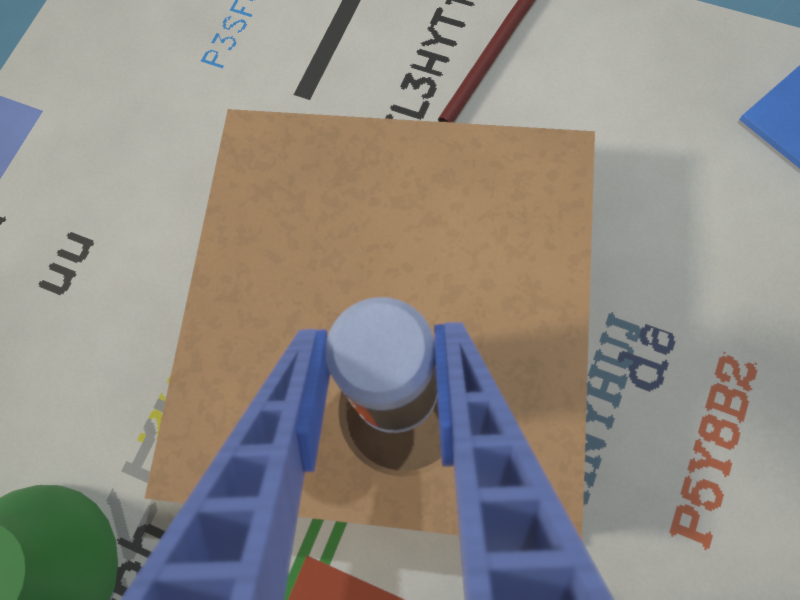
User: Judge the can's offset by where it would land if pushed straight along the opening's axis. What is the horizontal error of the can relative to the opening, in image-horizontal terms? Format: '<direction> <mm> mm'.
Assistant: left 2.0 mm
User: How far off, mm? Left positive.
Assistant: 2.0 mm
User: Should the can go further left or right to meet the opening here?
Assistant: right
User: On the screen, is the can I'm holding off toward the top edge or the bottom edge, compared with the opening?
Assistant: top
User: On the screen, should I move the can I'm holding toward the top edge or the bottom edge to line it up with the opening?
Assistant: bottom
